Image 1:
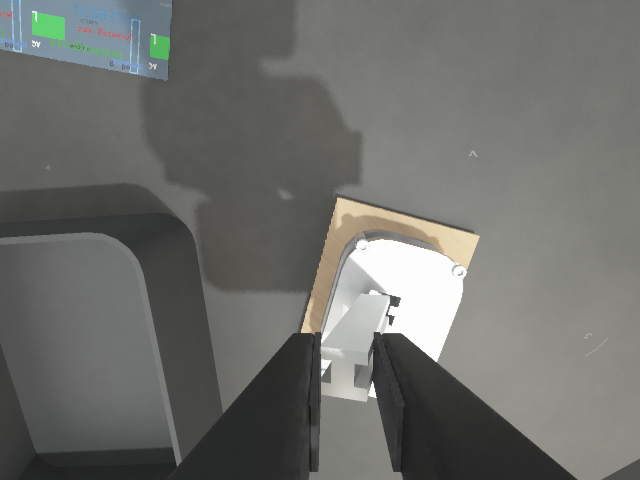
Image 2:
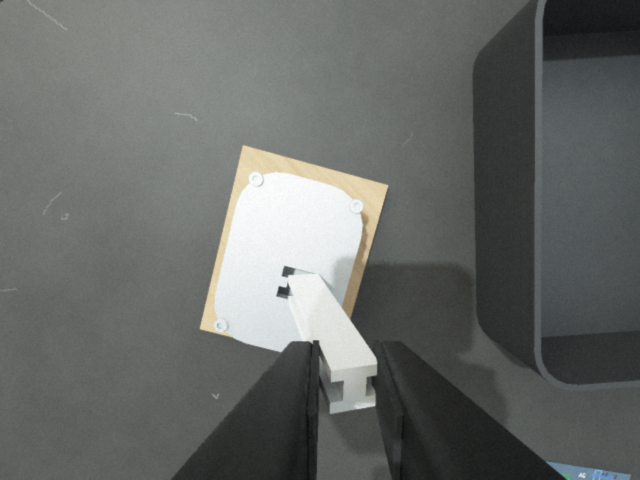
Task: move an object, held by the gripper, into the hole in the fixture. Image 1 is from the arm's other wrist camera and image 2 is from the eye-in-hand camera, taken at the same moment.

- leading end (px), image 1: (374, 308)
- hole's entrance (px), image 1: (381, 308)
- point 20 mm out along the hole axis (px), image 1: (388, 330)
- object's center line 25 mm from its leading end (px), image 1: (366, 326)
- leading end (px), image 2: (303, 288)
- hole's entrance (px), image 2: (295, 285)
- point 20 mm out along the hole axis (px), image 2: (291, 297)
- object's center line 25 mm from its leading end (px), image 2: (317, 315)
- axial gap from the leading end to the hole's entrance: 3 mm
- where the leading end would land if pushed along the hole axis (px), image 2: (303, 287)
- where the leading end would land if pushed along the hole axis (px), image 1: (373, 306)

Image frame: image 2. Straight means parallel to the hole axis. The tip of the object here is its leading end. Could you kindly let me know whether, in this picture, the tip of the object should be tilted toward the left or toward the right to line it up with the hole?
The tip should be tilted toward the right.

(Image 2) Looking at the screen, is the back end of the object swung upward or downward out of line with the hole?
downward

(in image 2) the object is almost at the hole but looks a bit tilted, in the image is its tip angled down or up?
its tip is angled up.

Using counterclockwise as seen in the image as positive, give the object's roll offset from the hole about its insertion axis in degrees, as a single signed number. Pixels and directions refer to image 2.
15

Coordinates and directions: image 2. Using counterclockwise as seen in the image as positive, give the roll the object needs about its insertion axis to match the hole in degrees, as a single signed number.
-15

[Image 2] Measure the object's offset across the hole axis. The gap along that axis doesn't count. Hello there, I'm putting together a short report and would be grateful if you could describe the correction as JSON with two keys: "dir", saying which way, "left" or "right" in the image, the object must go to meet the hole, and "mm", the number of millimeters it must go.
{"dir": "left", "mm": 3}

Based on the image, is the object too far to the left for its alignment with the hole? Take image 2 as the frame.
No
